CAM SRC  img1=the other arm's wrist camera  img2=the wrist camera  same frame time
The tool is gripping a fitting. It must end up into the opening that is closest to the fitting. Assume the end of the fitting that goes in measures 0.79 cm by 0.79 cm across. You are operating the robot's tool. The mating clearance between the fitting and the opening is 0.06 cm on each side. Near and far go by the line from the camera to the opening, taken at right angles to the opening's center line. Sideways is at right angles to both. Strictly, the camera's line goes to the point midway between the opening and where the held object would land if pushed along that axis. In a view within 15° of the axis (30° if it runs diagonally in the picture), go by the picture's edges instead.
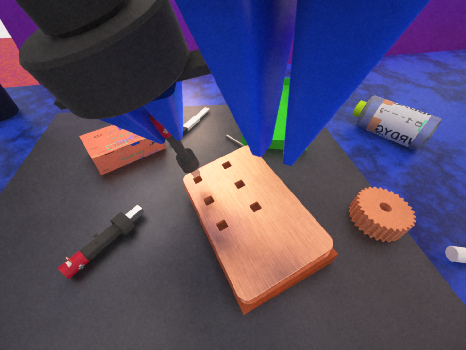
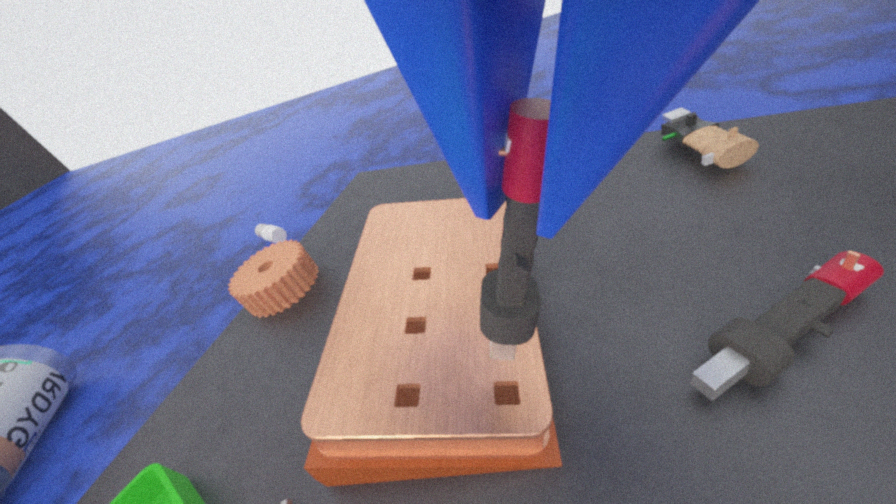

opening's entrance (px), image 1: (197, 179)
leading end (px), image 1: (196, 173)
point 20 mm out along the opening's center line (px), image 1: (192, 167)
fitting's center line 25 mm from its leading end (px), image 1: (186, 158)
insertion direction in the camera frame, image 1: [0.16, 0.61, 0.78]
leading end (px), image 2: (501, 350)
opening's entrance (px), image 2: (506, 392)
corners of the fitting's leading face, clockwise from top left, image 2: (489, 340), (512, 341), (514, 361), (490, 359)
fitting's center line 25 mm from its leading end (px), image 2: (509, 298)
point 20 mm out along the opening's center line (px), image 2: (506, 361)
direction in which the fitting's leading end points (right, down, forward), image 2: [0.00, 0.78, 0.63]
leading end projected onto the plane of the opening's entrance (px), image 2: (502, 376)
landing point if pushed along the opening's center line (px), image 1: (200, 182)

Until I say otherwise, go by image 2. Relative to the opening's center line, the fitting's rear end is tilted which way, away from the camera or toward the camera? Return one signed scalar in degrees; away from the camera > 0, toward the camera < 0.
3

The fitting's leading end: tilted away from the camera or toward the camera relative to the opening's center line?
toward

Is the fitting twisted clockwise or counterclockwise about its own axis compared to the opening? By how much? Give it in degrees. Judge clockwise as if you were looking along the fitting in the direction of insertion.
2° clockwise

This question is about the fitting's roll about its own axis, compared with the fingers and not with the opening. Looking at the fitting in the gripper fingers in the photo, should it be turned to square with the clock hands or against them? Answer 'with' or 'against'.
with

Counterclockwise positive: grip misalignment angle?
+25°

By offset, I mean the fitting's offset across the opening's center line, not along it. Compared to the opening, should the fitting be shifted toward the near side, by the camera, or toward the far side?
Toward the near side, 6.0 mm.

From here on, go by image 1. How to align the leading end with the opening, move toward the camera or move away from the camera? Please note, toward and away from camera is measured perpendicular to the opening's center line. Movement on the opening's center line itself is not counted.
away

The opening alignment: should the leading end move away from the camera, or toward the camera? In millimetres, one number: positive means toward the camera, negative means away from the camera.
-6.1
